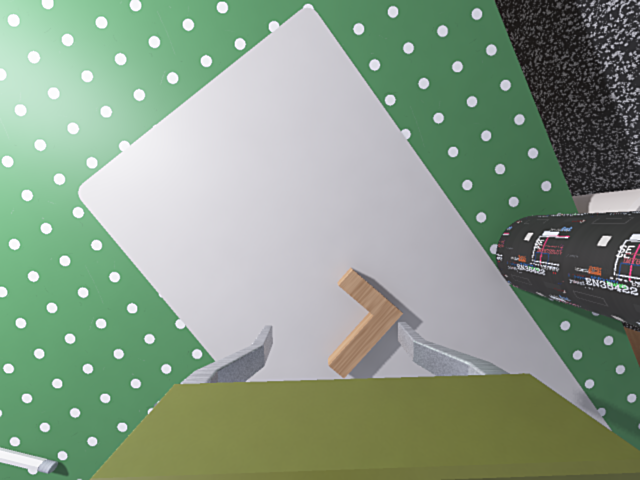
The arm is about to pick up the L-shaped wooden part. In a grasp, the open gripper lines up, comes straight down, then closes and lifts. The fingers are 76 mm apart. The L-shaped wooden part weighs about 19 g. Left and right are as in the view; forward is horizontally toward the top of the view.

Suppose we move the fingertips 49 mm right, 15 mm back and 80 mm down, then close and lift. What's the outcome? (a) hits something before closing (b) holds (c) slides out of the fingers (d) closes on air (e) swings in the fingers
b
